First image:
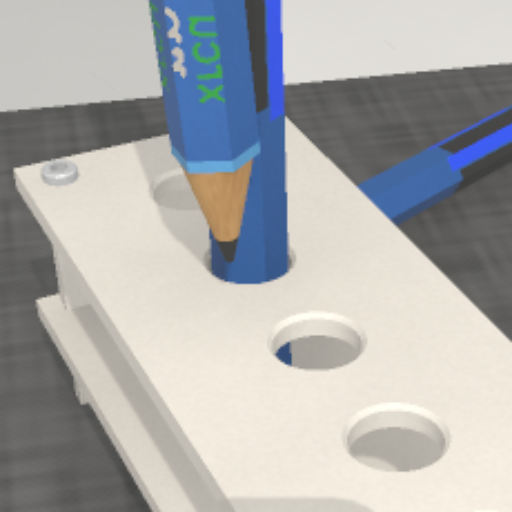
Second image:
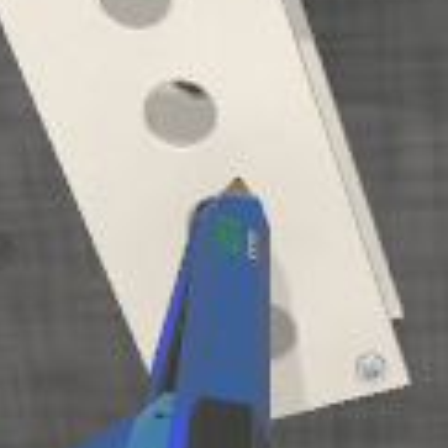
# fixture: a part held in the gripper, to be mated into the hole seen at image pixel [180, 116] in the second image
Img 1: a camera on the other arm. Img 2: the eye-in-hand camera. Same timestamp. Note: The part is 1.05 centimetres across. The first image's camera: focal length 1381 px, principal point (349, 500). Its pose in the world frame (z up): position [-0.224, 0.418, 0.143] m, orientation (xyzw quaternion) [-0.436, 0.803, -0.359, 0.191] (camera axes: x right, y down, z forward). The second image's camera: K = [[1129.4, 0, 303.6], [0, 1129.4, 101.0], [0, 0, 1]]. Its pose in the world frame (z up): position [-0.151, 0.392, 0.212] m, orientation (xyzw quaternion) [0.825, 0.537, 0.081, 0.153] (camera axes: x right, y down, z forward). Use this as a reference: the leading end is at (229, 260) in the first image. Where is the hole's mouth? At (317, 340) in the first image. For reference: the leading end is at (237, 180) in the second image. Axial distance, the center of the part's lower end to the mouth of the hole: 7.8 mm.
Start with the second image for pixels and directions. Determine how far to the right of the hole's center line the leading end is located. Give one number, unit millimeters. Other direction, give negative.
11.6
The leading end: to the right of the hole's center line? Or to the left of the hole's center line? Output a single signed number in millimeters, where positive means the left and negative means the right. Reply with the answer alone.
-11.6
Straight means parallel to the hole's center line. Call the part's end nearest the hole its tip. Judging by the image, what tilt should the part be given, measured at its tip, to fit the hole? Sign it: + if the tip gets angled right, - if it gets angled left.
3°
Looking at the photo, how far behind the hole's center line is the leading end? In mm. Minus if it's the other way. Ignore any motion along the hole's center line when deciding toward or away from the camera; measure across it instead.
4.5
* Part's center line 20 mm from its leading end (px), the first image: (210, 111)
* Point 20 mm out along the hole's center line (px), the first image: (315, 198)
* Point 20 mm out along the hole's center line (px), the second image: (161, 164)
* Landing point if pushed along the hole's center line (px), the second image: (241, 160)
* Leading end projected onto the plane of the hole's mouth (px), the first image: (233, 312)
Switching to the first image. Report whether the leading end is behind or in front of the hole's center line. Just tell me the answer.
Behind
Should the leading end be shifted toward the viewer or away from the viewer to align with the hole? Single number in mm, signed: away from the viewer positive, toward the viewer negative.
-6.7
